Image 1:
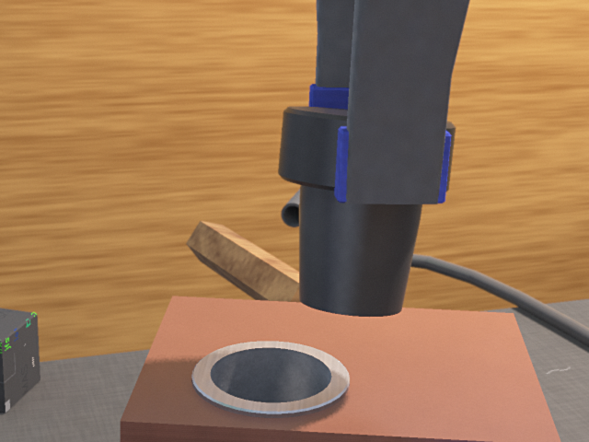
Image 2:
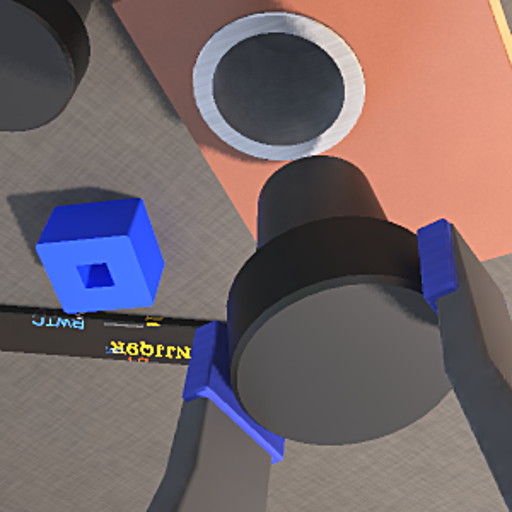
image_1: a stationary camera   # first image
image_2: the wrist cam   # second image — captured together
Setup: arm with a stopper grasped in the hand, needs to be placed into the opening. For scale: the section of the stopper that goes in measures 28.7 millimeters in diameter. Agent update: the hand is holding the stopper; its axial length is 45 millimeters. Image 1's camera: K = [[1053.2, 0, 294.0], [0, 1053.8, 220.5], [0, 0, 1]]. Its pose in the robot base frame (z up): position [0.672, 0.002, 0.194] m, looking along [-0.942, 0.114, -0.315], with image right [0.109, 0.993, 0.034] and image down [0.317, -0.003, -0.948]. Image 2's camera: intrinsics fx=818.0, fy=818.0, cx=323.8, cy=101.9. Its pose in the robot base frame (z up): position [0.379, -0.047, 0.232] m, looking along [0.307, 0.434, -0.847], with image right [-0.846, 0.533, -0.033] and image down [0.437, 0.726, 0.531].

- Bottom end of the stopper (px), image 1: (350, 303)
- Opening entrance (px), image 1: (271, 373)
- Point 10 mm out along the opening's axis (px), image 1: (272, 336)
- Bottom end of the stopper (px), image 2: (315, 203)
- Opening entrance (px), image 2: (278, 91)
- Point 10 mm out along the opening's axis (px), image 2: (274, 116)
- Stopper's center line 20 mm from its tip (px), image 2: (329, 267)
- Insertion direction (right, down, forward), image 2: [0.03, -0.53, 0.85]
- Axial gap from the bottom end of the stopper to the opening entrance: 18.7 mm
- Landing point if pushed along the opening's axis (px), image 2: (318, 152)
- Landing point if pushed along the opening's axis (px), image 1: (346, 374)
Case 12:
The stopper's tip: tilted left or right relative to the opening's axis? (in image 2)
Left
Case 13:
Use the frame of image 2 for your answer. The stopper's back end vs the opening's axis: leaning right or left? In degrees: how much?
10° right
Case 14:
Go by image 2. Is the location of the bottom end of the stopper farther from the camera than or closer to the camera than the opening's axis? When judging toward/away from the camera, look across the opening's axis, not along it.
Farther
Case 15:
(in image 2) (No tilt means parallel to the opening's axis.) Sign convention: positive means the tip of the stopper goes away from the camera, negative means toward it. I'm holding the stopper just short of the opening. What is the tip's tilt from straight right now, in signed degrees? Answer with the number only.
2
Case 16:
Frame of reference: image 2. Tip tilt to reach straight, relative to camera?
2° toward the camera.
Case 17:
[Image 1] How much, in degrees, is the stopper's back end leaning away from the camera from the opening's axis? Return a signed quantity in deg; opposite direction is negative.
10
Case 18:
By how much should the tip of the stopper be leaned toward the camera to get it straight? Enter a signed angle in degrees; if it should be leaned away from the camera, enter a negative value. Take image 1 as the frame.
-10°
